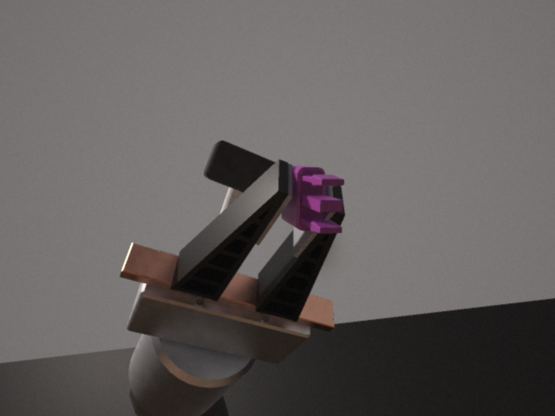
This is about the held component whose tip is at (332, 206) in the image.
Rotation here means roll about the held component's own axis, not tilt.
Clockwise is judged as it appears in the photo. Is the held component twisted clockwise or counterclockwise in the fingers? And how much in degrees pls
19.5 degrees counterclockwise
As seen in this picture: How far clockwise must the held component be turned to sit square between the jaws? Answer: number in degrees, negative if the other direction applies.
19.5
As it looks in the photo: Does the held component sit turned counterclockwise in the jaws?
yes
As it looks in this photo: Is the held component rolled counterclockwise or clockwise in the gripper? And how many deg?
19.5 degrees counterclockwise
